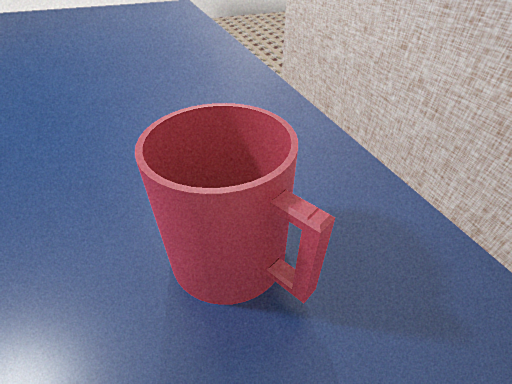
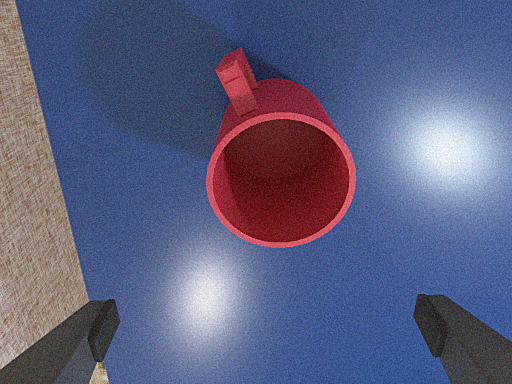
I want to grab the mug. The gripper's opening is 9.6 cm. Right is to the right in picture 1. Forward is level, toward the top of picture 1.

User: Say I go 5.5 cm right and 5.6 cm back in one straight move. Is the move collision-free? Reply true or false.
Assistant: true
